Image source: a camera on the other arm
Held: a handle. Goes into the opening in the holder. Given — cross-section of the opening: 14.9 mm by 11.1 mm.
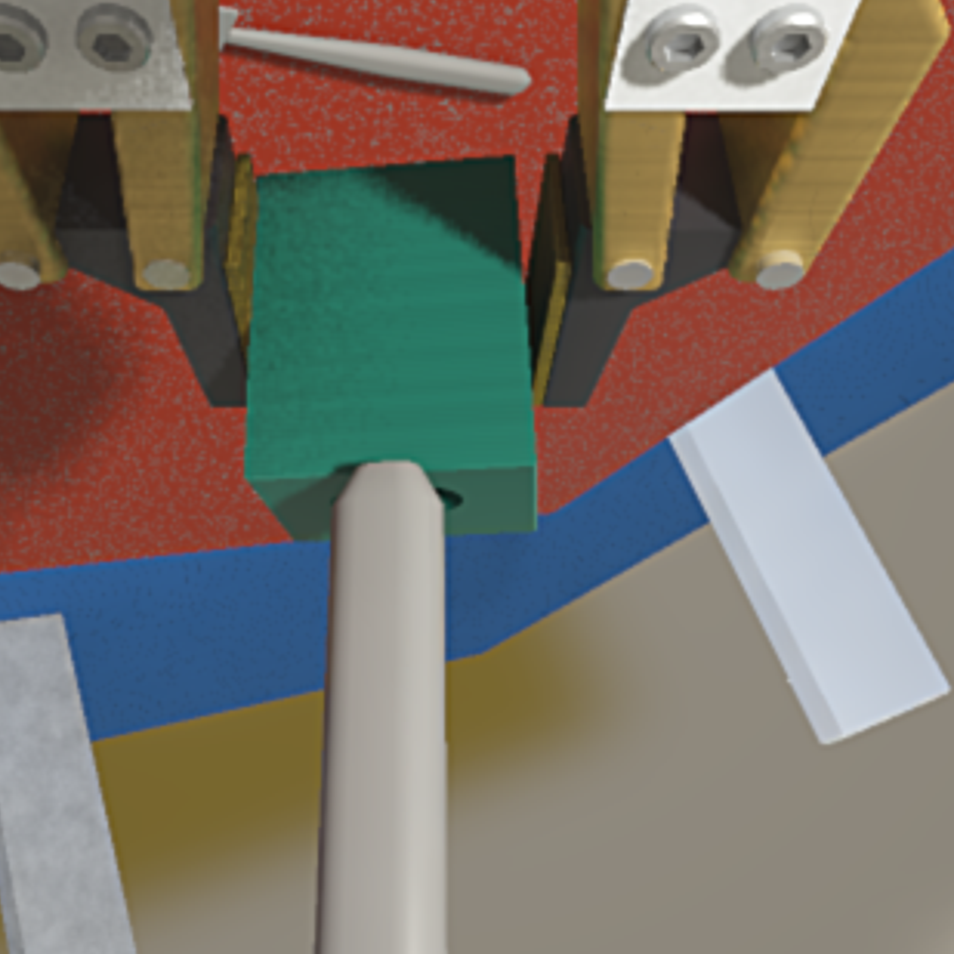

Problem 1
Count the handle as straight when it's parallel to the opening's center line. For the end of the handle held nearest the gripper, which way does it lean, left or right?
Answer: left

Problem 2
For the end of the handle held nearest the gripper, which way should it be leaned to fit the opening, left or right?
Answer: right

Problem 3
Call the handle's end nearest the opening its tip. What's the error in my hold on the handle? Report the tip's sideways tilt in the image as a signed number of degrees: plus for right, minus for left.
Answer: 2°

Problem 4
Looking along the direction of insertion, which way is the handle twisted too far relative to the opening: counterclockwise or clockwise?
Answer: counterclockwise

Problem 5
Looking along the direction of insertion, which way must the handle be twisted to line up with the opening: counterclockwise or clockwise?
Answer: clockwise

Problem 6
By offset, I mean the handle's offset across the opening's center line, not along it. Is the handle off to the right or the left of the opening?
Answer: It's off to the left.

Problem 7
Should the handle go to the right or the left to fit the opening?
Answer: It should go to the right.

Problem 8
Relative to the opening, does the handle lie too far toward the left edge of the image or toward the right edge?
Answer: It lies too far toward the left edge.

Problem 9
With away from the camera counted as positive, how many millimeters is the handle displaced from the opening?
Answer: -14.4 mm

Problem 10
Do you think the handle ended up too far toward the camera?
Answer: Yes
